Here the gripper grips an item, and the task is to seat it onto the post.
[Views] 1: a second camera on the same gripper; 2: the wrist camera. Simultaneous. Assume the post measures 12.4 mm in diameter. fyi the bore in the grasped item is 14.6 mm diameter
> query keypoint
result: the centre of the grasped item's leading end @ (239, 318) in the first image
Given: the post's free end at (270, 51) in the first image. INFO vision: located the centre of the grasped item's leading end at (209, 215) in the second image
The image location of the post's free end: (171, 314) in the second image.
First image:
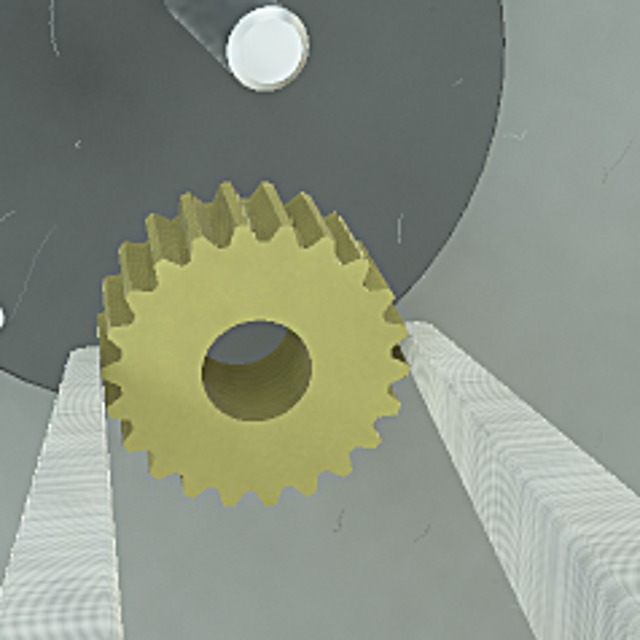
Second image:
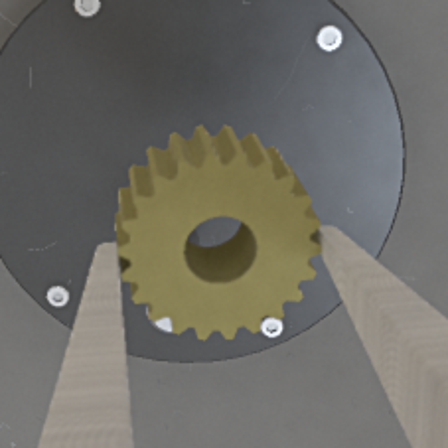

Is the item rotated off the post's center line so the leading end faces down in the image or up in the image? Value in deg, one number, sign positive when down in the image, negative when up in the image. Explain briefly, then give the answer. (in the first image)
Leading end at (239, 318)
10 mm back along its center line: (248, 346)
If it were straight, that would be at (257, 347)
The difference has a component of 1.5 px up in the image
At about 6.67 px/mm, that's 1.5 / 6.67 = 0.2 mm
Its tail end leans asin(0.2 / 10) = 1° that way, so its leading end points down in the image
Final answer: 1
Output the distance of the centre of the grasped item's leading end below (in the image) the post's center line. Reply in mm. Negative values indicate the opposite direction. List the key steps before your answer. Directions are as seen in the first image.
Leading end at (239, 318), post at (270, 51)
Gap along the axis ≈ 18.9 mm
Pushed straight on, it lands at (209, 269)
Its miss has a component of 214.6 px down in the image
Scale that way ≈ 6.39 px/mm
Offset = 214.6 / 6.39 = 33.6 mm
Final answer: 33.6
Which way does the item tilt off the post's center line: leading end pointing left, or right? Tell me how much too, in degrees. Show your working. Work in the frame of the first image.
Leading end at (239, 318)
10 mm back along its center line: (248, 346)
If it were straight, that would be at (257, 347)
The difference has a component of 9.1 px left
At about 7.12 px/mm, that's 9.1 / 7.12 = 1.3 mm
Its tail end leans asin(1.3 / 10) = 7° that way, so its leading end points right
Final answer: Right, 7 deg
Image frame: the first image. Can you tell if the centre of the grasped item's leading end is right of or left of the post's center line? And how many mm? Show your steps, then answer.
Leading end at (239, 318), post at (270, 51)
Gap along the axis ≈ 18.9 mm
Pushed straight on, it lands at (209, 269)
Its miss has a component of 56.6 px left
Scale that way ≈ 6.44 px/mm
Offset = 56.6 / 6.44 = 8.8 mm
Final answer: Left, 8.8 mm
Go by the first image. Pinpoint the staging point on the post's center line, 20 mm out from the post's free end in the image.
(311, 85)
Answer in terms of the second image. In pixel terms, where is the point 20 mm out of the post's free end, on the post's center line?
(167, 354)
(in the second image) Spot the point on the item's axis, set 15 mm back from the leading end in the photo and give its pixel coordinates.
(218, 243)
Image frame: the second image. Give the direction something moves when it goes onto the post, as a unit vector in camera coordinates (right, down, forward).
[0.06, -0.37, 0.93]
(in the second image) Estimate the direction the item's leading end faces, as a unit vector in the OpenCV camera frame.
[-0.07, -0.39, 0.92]
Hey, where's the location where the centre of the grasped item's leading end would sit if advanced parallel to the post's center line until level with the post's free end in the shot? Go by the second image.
(209, 187)
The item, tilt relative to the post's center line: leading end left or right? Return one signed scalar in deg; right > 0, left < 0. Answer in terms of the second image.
-7
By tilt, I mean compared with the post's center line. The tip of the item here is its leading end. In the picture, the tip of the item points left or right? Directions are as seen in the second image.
left
